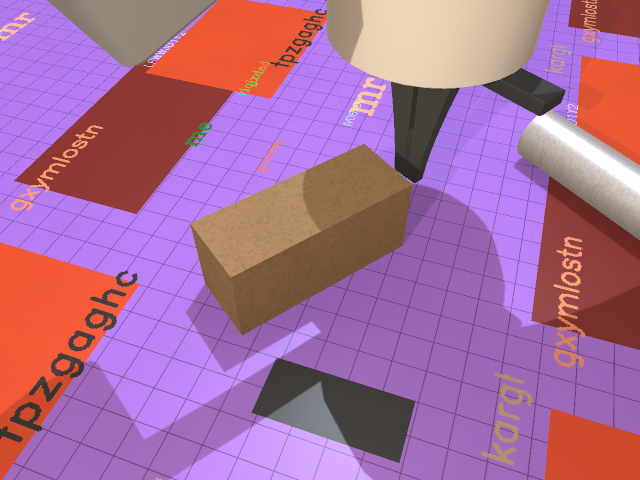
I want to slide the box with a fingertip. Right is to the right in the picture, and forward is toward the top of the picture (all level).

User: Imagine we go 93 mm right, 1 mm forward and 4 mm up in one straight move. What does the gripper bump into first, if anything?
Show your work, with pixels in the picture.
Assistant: Path of the gripper's tip: [407, 175] to [603, 167]
Height above the table: 15 mm to 19 mm
After 76 mm, a finger hits the solid steel rod at [584, 172].
Answer: The solid steel rod
